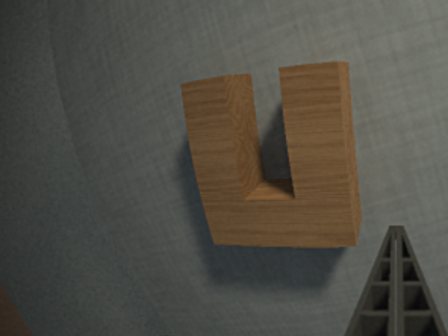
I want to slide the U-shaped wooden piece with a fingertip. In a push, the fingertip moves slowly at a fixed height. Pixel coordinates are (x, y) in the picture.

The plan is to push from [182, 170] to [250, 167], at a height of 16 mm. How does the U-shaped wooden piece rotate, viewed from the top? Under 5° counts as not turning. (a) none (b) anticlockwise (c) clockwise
a
